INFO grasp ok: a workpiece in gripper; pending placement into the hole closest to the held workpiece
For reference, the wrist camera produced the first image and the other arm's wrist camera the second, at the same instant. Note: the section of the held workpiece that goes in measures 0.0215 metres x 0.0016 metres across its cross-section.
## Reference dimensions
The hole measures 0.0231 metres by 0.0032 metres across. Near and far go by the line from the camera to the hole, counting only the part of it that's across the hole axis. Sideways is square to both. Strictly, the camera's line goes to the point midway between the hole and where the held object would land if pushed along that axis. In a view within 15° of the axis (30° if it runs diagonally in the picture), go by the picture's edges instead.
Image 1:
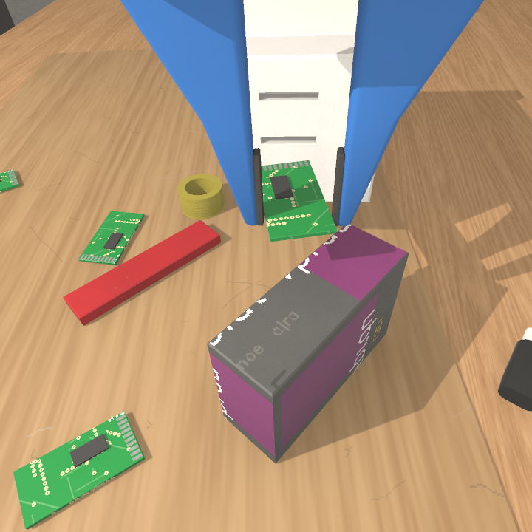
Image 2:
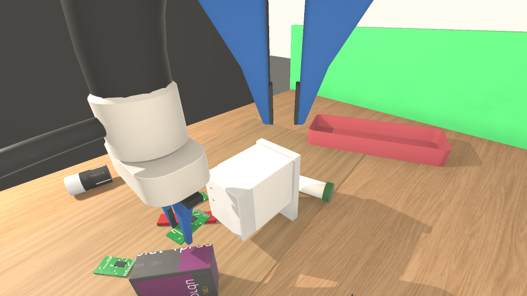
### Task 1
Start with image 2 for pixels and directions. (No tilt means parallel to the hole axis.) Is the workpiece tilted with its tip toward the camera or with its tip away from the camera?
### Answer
It's tilted 8.4° with its tip away from the camera.
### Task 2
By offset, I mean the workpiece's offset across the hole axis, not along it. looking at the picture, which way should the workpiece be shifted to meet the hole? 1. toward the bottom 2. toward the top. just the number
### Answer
1
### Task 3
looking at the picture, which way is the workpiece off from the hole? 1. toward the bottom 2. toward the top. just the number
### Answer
2
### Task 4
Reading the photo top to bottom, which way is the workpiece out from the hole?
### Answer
Toward the top
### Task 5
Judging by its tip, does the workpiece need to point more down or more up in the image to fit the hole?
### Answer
down
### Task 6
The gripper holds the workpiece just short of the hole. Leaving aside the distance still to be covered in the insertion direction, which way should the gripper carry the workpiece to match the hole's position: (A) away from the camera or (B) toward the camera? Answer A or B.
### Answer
B
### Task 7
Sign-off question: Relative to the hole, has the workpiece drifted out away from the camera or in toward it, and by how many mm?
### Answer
Out away from the camera, 2 mm
